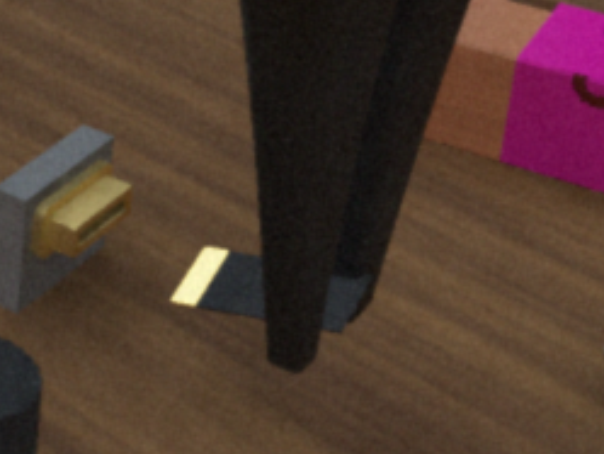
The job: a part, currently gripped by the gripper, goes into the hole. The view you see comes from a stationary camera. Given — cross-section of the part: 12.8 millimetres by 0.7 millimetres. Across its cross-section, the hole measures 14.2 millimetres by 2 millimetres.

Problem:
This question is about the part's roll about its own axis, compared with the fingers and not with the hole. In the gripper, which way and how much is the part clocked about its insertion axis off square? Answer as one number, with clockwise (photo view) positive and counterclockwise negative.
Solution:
-14°
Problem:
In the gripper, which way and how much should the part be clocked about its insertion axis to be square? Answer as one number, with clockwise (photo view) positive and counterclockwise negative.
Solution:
14°
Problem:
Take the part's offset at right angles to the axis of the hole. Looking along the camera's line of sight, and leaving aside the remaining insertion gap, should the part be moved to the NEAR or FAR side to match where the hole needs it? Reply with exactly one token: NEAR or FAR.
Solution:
FAR
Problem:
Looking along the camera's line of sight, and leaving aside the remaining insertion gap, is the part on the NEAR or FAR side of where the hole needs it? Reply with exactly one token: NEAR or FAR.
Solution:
NEAR
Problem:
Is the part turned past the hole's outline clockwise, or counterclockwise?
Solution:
counterclockwise
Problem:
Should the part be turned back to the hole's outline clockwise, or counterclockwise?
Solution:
clockwise
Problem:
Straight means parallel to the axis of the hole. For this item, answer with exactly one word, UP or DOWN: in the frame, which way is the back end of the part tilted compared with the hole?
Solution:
UP
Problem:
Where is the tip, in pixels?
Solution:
[188, 275]
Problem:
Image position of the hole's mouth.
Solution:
[103, 221]
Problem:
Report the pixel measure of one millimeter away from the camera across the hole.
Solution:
2.6
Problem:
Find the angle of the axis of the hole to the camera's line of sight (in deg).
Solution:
66
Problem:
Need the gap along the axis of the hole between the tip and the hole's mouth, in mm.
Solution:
18.6
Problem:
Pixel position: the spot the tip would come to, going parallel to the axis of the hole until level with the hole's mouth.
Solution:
[85, 231]
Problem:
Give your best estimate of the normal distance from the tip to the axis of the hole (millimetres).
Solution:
5.6
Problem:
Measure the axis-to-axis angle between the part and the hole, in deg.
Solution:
13
